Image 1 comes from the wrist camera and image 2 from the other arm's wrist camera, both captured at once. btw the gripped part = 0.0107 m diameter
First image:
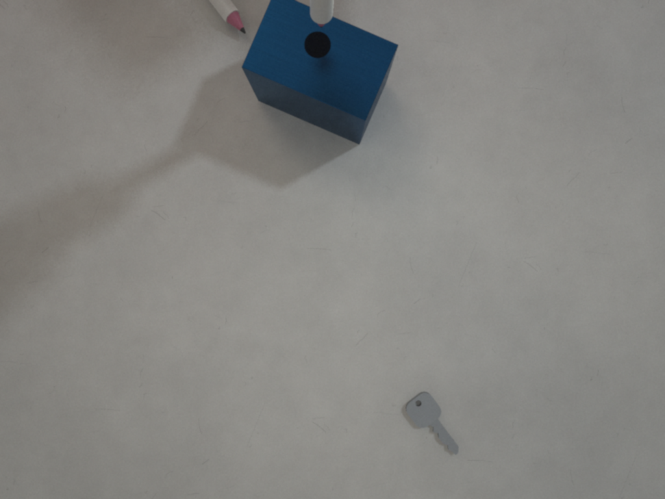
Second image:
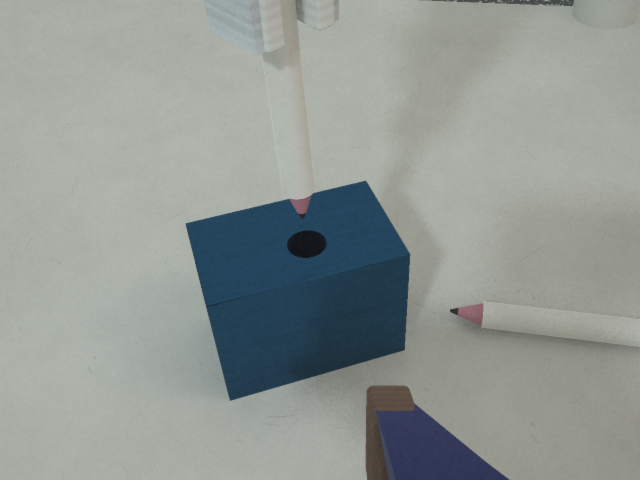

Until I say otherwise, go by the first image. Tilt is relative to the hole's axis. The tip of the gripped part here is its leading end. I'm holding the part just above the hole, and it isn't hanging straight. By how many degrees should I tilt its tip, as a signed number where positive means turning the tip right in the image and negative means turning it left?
2°
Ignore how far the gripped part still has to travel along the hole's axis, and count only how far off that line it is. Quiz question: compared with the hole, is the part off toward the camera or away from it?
Away from it
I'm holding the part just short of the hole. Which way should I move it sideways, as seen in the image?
Left.
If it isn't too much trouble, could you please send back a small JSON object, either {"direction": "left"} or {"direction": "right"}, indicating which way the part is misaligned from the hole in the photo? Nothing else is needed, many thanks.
{"direction": "right"}
